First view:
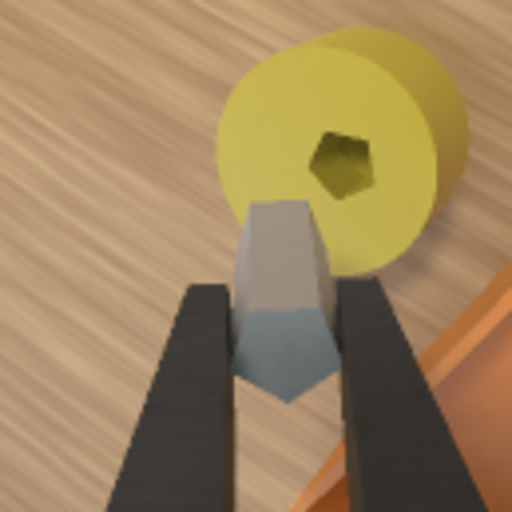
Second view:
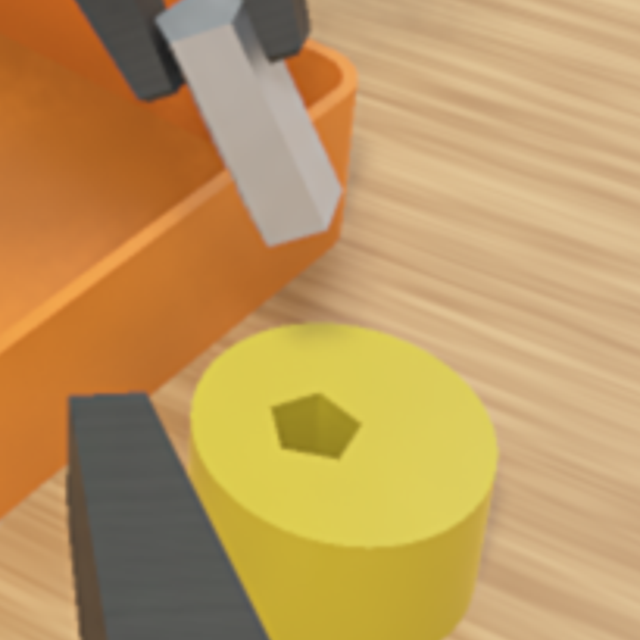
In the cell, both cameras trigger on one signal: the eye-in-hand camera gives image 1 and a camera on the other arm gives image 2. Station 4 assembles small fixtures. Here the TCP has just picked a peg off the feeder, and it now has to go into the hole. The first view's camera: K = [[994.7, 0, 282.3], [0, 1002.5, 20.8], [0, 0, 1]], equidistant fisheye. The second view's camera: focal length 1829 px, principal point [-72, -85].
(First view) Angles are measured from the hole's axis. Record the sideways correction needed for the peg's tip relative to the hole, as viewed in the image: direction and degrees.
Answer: Right, 25°
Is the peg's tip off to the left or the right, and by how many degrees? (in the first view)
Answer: The left, 25°
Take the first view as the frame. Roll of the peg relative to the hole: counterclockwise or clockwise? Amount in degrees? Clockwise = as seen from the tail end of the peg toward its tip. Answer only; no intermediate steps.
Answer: Counterclockwise, 9°
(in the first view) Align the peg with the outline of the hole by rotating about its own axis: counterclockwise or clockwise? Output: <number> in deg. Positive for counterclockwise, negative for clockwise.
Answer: -9
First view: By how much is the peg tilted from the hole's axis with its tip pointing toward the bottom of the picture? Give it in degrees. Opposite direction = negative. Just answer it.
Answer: -2
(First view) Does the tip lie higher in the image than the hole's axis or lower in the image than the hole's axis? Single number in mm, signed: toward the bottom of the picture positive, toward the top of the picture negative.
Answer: -0.8
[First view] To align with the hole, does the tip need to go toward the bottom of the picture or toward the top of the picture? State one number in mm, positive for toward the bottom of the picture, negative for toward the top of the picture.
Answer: 0.8
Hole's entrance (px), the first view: [342, 165]
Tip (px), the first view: [280, 237]
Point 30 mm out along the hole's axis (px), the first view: [273, 217]
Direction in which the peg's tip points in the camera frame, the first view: [-0.02, -0.19, 0.98]
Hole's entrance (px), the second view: [314, 425]
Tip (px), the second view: [296, 213]
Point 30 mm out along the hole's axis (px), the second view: [331, 265]
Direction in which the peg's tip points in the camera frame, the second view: [0.43, 0.83, 0.35]
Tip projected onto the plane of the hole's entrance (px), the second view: [277, 426]
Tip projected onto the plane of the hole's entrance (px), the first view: [370, 164]
